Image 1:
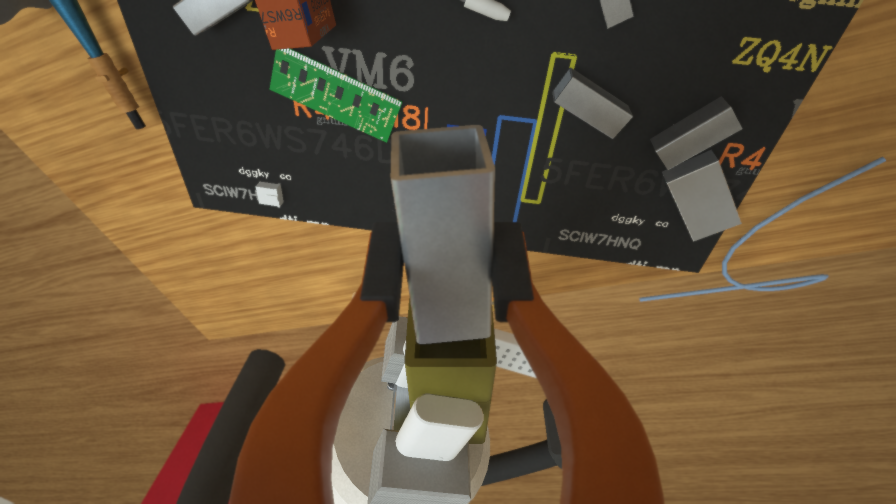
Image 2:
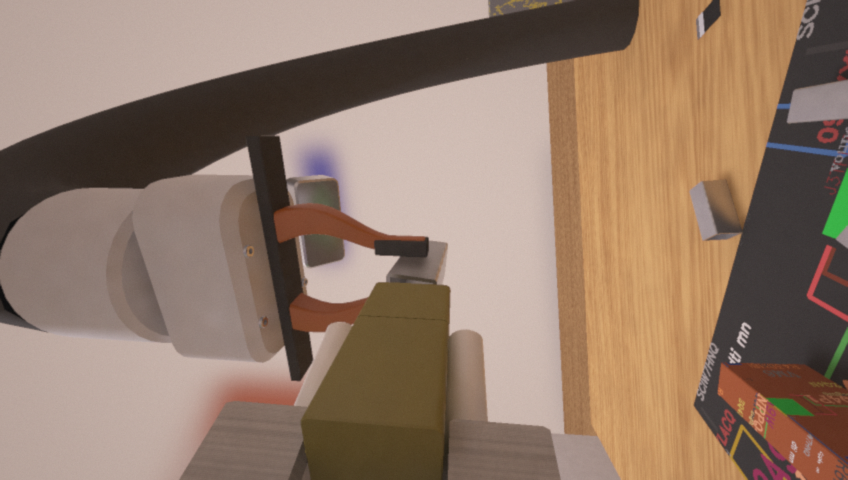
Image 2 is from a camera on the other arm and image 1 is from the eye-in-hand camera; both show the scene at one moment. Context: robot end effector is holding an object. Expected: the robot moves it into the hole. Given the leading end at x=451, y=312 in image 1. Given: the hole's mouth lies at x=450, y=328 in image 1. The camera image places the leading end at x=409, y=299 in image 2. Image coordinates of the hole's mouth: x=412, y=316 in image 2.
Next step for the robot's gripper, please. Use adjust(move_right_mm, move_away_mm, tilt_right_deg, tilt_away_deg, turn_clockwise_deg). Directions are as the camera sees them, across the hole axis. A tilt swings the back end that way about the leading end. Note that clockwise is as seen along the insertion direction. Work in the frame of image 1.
adjust(-0.1, 2.8, 3, -3, 5)
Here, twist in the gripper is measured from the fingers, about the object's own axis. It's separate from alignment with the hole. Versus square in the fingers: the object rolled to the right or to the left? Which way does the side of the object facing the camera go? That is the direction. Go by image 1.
right
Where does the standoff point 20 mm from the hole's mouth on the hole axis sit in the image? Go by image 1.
x=450, y=285
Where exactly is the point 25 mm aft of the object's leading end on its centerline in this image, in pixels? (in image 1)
x=446, y=244
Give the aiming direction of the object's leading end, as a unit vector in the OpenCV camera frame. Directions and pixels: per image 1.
[0.05, 0.74, 0.68]
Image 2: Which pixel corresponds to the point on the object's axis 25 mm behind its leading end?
x=420, y=275
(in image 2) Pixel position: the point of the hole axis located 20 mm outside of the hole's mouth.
x=419, y=290
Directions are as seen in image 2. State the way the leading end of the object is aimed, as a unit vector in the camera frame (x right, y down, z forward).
[-0.15, 0.29, -0.95]
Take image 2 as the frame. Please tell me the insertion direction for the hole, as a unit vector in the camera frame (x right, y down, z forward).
[-0.09, 0.34, -0.94]
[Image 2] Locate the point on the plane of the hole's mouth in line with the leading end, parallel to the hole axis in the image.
x=404, y=316
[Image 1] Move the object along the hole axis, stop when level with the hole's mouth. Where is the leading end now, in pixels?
x=450, y=336
